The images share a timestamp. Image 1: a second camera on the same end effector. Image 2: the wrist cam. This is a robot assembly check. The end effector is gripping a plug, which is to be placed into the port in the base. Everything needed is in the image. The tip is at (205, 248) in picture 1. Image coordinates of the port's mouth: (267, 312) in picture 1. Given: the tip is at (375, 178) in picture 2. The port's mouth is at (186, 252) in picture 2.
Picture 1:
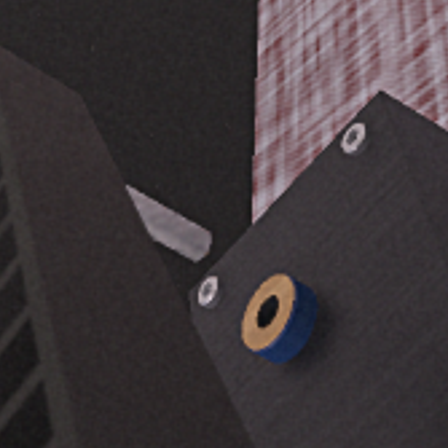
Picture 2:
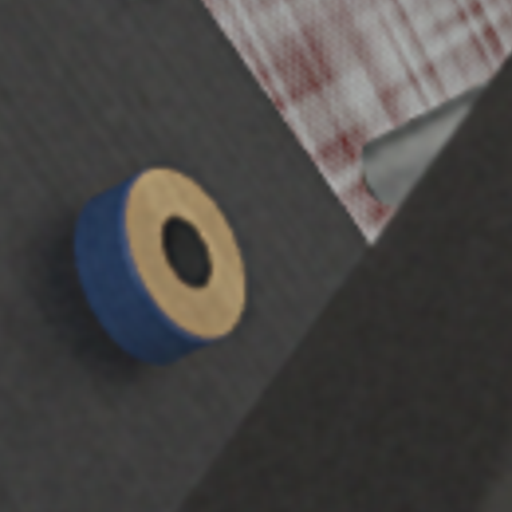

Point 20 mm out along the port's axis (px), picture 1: (133, 237)
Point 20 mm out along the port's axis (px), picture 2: (481, 100)
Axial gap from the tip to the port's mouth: 10.7 mm
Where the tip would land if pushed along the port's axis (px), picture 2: (221, 256)
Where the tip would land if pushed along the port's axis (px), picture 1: (275, 287)
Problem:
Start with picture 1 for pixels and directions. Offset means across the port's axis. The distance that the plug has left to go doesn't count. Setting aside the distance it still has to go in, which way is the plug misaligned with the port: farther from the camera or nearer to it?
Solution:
Farther
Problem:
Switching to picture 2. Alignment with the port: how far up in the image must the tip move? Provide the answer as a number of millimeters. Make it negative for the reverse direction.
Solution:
1.1
